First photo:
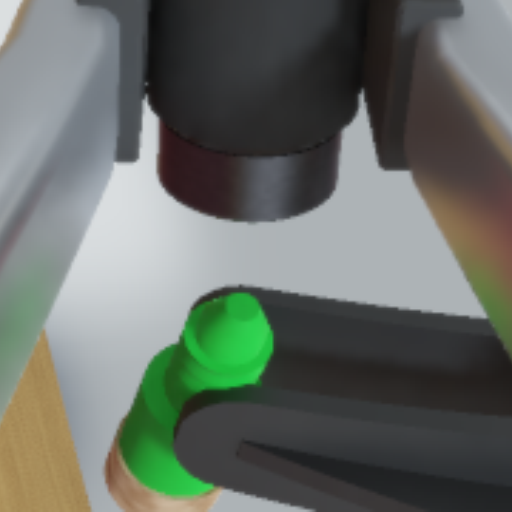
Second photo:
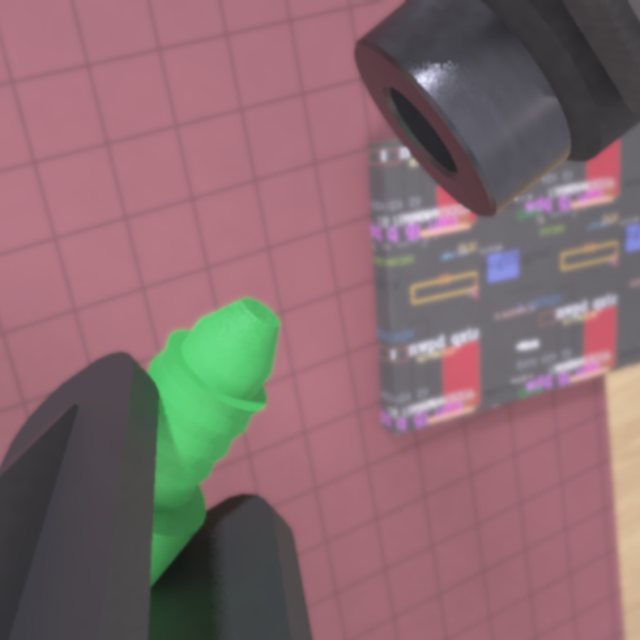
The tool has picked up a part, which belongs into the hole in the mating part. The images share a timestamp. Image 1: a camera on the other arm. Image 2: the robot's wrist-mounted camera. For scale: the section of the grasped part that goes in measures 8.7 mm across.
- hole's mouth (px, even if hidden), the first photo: (247, 176)
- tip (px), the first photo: (242, 306)
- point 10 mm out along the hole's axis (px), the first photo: (241, 248)
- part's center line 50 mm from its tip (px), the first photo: (164, 472)
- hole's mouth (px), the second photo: (420, 133)
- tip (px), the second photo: (261, 312)
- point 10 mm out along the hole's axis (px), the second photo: (333, 203)
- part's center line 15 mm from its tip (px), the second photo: (176, 424)
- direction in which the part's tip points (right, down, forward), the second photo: [0.56, -0.74, -0.38]
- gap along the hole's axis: 21.5 mm
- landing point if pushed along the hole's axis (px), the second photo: (443, 166)
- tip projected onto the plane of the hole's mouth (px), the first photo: (253, 160)

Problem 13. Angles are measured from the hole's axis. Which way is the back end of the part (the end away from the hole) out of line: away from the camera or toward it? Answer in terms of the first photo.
Away from the camera

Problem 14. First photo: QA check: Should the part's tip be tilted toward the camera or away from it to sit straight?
The tip should be tilted 19° away from the camera.

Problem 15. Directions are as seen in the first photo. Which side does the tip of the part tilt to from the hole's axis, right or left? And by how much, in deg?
right, 11°

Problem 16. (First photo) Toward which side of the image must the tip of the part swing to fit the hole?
Left

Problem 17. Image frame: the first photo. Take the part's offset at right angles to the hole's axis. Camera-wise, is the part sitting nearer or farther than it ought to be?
farther

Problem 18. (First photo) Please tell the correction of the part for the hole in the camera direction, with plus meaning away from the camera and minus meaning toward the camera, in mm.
-3.7 mm

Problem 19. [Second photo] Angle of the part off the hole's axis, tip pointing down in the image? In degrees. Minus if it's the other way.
-14
